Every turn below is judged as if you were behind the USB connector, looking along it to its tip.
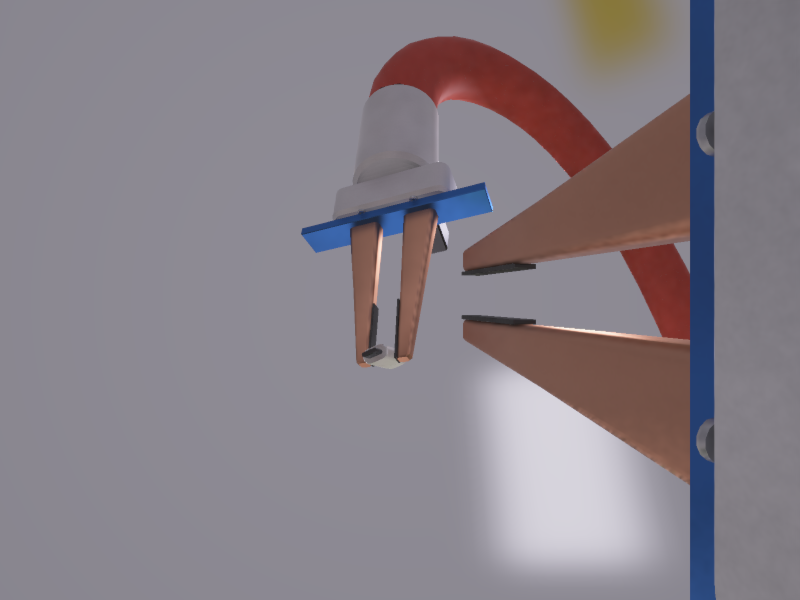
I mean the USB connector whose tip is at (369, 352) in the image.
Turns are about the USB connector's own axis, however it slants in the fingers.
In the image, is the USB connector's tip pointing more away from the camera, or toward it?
toward
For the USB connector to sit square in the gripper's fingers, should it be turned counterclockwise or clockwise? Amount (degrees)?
counterclockwise, 14°
